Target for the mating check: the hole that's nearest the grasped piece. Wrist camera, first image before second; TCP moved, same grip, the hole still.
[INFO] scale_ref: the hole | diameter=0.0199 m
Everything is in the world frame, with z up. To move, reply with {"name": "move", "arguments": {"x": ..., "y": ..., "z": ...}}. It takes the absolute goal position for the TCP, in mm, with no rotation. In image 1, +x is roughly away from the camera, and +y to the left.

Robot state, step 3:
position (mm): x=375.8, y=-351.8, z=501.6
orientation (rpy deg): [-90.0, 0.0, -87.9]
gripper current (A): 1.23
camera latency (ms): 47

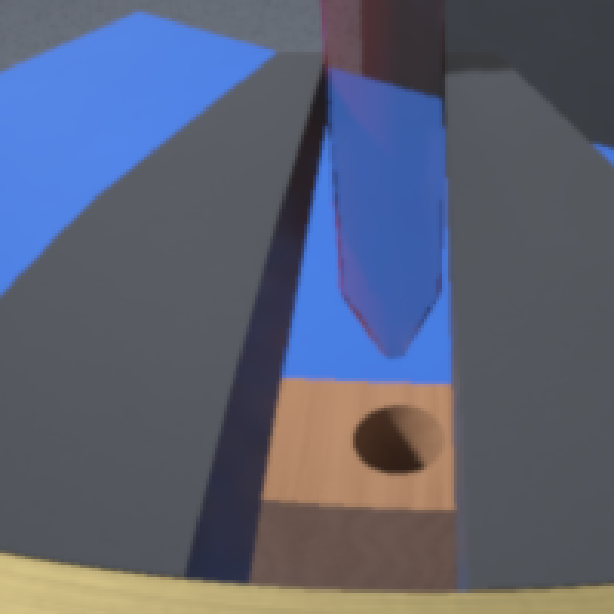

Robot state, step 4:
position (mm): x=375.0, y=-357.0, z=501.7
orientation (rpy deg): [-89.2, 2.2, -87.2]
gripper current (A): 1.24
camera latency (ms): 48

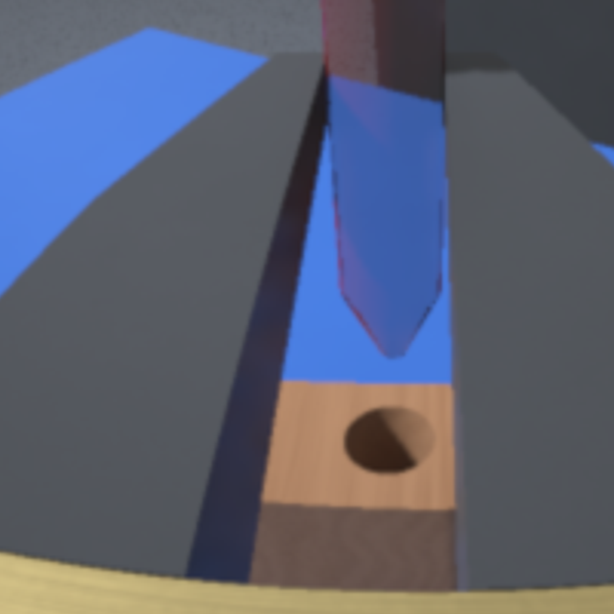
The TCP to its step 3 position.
{"name": "move", "arguments": {"x": 375.8, "y": -351.8, "z": 501.6}}
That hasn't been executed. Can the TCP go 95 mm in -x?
{"name": "move", "arguments": {"x": 280.0, "y": -357.0, "z": 501.7}}
